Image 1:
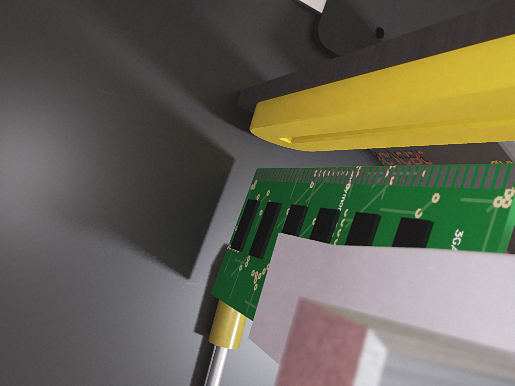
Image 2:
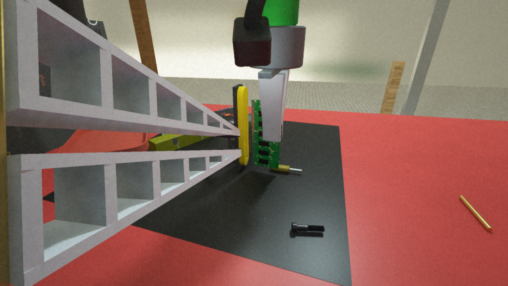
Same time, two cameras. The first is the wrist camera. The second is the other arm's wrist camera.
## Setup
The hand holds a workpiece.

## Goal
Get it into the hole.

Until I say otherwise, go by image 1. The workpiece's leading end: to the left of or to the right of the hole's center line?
left

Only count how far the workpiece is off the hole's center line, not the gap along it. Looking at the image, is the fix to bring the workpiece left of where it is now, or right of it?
The fix is to bring it right.

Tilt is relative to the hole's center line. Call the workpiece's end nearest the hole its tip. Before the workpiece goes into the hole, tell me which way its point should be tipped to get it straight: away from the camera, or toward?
Toward

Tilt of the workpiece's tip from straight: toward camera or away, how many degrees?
Away, 2°

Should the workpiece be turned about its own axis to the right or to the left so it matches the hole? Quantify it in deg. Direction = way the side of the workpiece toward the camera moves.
1° right

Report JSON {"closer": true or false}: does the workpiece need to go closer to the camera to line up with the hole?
{"closer": true}

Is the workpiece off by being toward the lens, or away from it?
Away from the lens, 4.2 mm.

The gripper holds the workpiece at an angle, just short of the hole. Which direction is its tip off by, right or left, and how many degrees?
Right, 3 degrees

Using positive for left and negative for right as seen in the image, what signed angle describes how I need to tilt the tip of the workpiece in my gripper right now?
3°
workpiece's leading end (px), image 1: [344, 167]
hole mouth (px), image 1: [389, 131]
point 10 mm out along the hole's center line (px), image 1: [377, 176]
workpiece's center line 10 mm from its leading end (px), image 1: [329, 210]
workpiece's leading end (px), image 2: [252, 133]
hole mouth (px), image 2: [246, 127]
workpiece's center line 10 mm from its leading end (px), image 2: [258, 134]
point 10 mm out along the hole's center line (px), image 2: [253, 127]
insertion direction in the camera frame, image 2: [-0.96, -0.12, 0.27]
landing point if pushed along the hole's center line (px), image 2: [245, 133]
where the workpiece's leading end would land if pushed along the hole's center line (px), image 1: [356, 127]

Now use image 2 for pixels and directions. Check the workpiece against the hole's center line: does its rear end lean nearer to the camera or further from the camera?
nearer

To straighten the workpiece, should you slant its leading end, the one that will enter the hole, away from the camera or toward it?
toward
